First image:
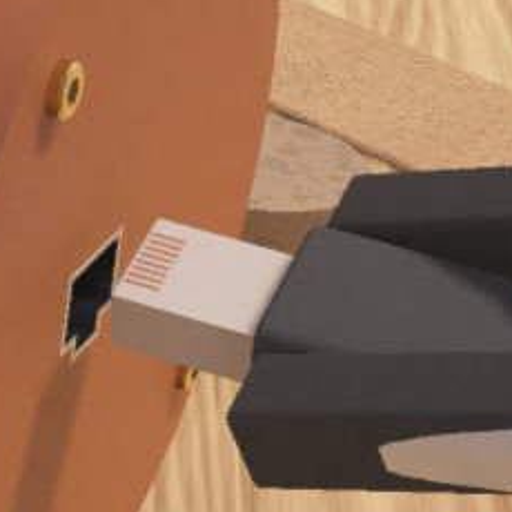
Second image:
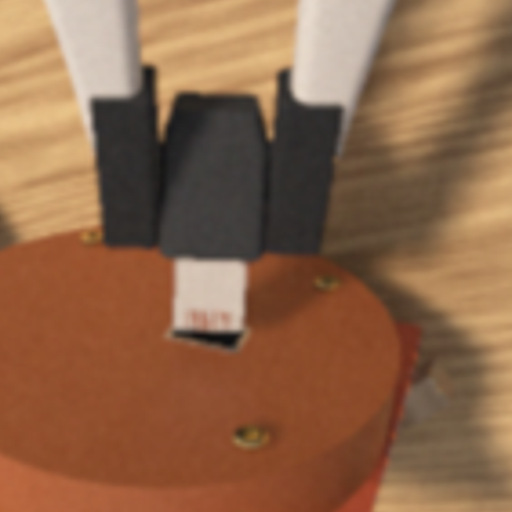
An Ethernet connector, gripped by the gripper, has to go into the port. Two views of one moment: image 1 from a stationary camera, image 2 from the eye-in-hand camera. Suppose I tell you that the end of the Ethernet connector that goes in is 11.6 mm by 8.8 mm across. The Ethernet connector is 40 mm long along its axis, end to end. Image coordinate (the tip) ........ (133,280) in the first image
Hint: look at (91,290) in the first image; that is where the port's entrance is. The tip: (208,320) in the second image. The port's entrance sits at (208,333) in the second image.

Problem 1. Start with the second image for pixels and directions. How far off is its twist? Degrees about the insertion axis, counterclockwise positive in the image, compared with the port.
+18
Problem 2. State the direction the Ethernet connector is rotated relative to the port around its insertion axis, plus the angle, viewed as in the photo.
counterclockwise, 18°
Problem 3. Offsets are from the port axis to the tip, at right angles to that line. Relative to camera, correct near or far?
Far
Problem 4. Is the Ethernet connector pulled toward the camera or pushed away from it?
pulled
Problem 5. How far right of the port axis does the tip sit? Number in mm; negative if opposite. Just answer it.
-0.1
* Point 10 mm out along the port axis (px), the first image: (186,318)
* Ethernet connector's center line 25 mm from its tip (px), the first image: (382,352)
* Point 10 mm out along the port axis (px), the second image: (210,285)
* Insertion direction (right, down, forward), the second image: [0.02, 0.91, 0.40]
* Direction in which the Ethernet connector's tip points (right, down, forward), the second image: [0.02, 0.91, 0.40]
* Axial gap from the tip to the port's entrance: 4.3 mm
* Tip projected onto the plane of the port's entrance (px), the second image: (207,341)
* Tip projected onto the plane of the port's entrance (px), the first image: (91,268)
